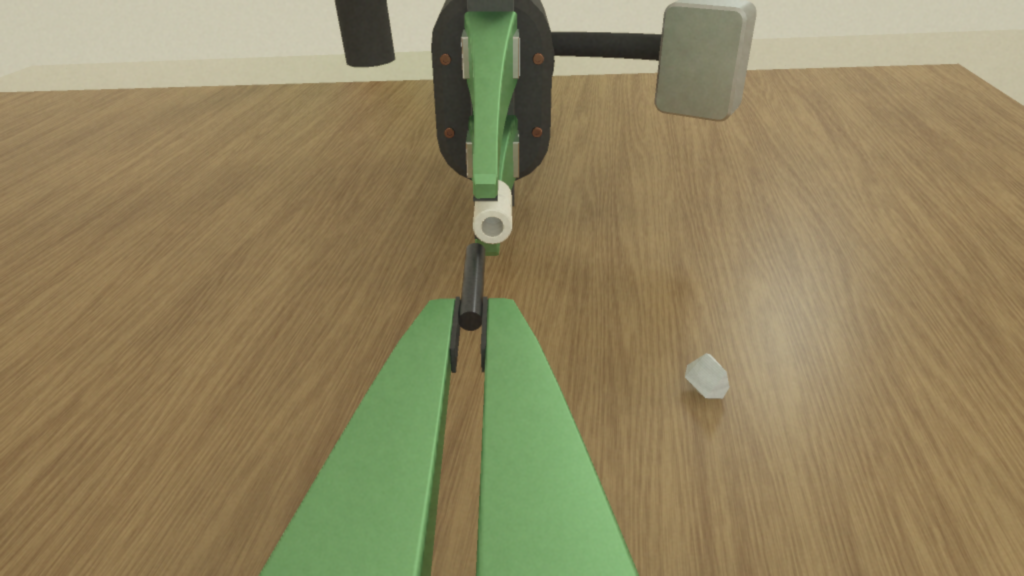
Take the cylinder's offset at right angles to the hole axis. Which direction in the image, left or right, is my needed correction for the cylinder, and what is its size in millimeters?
Right, 4.5 mm
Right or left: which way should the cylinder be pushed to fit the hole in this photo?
It should be pushed to the right.
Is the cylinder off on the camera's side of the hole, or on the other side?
the other side
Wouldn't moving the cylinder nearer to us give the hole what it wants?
Yes
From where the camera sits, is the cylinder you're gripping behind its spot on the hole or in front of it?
Behind
